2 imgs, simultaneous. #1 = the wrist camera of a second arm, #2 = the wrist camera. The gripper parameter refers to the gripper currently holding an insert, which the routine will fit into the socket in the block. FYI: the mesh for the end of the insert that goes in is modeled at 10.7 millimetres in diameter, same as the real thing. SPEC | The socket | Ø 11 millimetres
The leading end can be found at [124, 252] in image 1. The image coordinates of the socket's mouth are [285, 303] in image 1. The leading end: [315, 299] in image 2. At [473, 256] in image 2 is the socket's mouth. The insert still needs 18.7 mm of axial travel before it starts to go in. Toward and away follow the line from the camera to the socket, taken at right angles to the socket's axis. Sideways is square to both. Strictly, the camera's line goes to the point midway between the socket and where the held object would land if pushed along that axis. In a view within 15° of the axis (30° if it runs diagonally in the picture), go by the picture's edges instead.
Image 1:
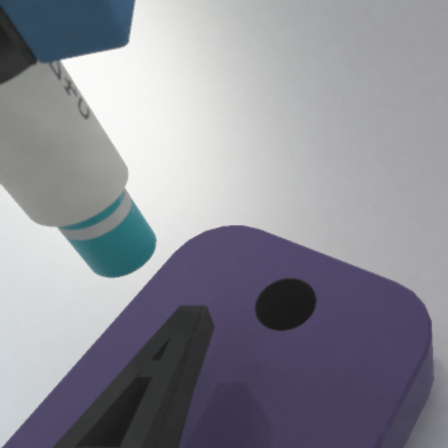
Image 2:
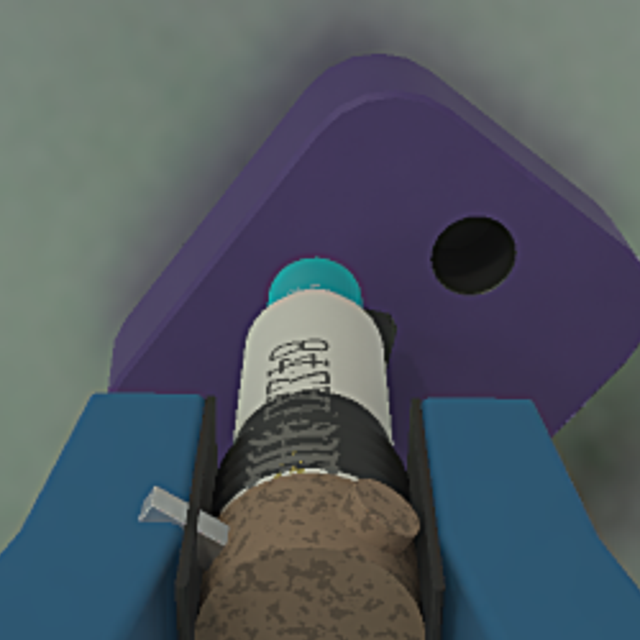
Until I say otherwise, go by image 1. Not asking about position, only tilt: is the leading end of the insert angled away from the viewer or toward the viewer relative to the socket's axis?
Toward
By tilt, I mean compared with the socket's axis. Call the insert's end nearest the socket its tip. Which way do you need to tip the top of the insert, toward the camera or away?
toward
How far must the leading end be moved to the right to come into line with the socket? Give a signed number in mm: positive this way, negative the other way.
19.6
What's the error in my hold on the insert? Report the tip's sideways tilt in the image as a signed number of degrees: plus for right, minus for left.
3.1°
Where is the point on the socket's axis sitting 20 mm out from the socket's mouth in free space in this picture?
[262, 237]
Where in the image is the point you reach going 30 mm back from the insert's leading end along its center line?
[19, 108]
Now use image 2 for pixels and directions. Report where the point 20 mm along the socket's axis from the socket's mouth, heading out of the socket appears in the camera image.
[503, 326]
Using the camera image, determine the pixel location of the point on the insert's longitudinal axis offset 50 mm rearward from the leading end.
[311, 538]
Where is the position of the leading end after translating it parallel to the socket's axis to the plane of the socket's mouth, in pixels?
[304, 235]
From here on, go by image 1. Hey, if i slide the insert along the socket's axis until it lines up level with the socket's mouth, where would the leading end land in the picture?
[162, 312]
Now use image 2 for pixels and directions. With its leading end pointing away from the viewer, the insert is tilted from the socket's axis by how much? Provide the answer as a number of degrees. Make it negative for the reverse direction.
4.2
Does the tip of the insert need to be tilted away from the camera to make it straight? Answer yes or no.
no
